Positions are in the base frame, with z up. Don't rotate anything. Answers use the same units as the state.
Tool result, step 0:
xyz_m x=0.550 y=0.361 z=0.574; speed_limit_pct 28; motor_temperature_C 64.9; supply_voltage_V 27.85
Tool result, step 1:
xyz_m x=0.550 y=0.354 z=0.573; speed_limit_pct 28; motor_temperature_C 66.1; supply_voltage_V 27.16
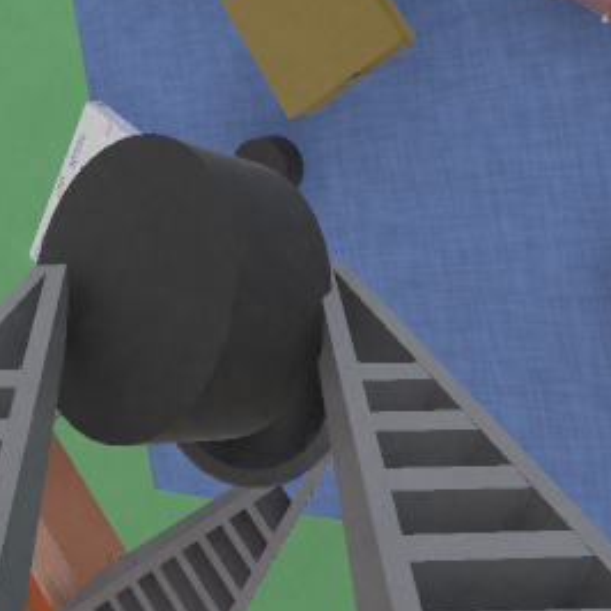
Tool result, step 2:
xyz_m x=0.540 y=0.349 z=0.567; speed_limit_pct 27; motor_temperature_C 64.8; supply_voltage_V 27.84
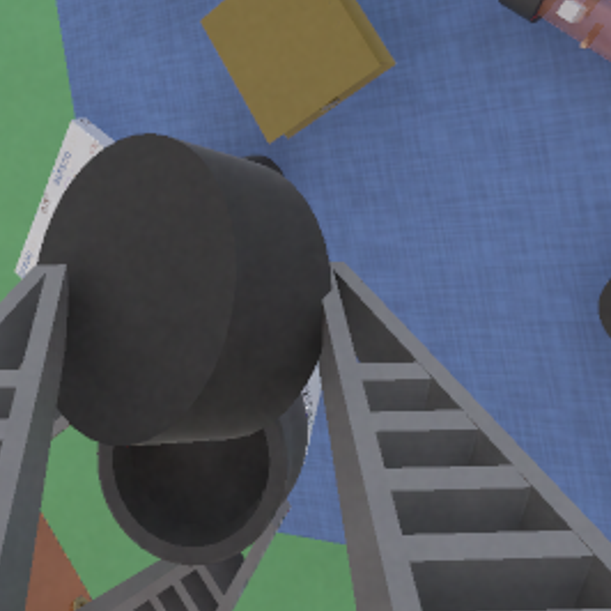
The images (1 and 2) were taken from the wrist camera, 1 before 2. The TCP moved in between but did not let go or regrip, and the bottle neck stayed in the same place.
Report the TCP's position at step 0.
x=0.550 y=0.361 z=0.574
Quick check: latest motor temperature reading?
64.8 C
